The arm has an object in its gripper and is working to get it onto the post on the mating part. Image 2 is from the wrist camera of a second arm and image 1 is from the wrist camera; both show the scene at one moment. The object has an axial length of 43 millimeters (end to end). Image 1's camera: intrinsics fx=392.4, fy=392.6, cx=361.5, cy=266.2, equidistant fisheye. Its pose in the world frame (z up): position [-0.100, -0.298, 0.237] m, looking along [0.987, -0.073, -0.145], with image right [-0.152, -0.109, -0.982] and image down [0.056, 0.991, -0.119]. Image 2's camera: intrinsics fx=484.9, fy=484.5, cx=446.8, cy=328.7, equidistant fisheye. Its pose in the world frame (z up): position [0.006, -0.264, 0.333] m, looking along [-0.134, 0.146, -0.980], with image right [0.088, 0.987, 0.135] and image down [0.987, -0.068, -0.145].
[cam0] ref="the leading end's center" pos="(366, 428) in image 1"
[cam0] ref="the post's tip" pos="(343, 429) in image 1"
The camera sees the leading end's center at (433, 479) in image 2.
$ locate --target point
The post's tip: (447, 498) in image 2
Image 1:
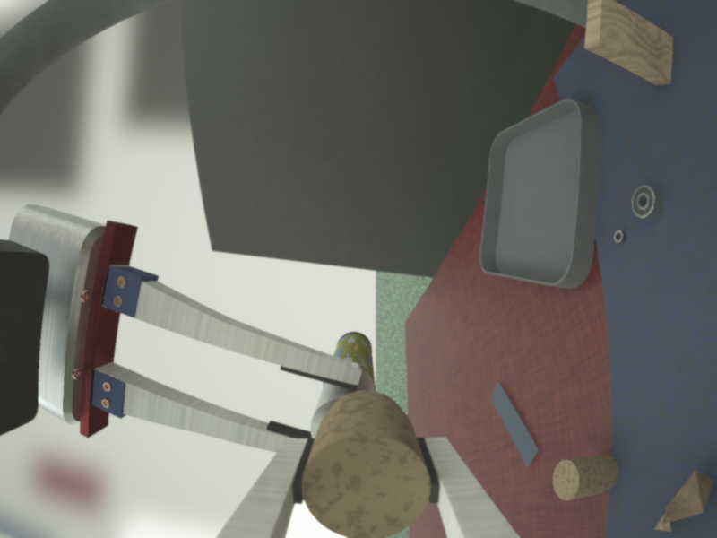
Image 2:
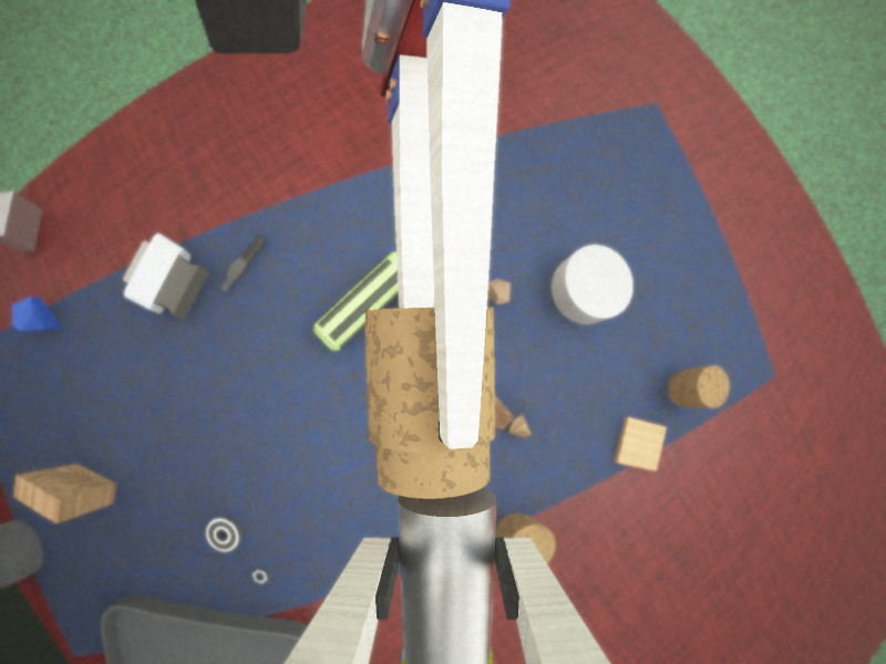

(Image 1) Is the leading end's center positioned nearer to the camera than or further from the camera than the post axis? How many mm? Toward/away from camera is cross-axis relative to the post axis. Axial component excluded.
Nearer, 2 mm
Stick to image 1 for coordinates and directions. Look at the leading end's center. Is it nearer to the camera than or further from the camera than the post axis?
Nearer
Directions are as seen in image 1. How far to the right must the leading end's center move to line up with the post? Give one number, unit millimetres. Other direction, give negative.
-8
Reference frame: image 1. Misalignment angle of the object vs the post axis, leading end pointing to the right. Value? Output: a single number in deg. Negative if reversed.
0
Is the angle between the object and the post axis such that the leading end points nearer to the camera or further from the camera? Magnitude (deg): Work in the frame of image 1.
Further, 1 degree
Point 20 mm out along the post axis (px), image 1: (340, 454)
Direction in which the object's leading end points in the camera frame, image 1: [0.01, 0.03, 1.00]
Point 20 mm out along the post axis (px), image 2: (447, 417)
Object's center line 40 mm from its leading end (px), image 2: (429, 320)
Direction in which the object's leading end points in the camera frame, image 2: [0.02, 1.00, 0.02]
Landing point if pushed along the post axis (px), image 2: (433, 488)
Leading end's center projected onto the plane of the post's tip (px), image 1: (365, 425)
